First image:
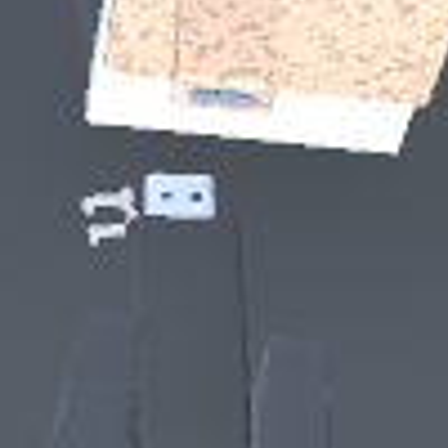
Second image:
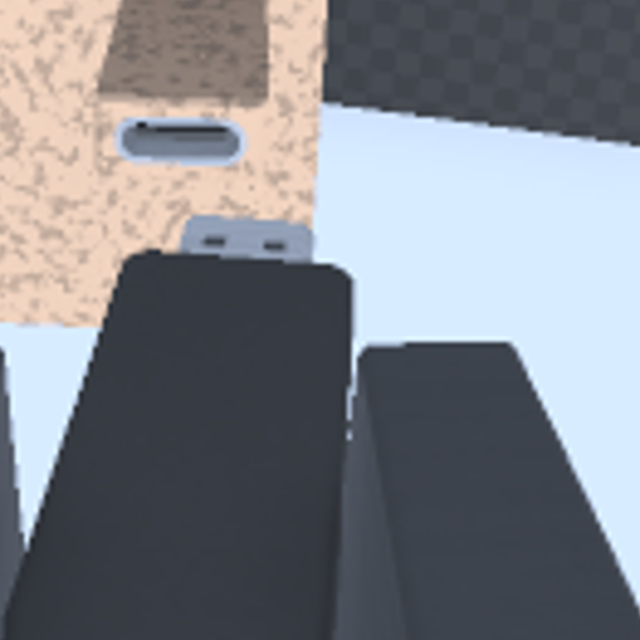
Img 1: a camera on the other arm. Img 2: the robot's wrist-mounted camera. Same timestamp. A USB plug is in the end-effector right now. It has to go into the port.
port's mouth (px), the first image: (224, 97)
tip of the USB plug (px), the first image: (178, 178)
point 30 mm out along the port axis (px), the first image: (215, 307)
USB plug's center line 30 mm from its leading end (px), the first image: (189, 399)
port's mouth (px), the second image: (180, 141)
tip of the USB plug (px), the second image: (249, 233)
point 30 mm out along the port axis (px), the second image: (146, 412)
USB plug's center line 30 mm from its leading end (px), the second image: (181, 586)
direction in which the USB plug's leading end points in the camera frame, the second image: [0.13, -0.46, 0.88]
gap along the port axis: 1.24 cm
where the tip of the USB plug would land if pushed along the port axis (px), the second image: (251, 141)
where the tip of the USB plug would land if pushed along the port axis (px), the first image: (182, 93)

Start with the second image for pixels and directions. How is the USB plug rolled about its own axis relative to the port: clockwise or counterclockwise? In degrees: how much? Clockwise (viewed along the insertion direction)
0 deg

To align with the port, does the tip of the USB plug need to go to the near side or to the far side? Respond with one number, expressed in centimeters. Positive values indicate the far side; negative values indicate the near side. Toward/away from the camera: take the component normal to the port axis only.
0.04

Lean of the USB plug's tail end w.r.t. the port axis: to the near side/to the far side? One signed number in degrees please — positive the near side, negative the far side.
0

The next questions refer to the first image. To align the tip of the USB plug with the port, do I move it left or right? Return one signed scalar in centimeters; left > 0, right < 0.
-0.51

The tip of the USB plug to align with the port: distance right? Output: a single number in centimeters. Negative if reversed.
0.51
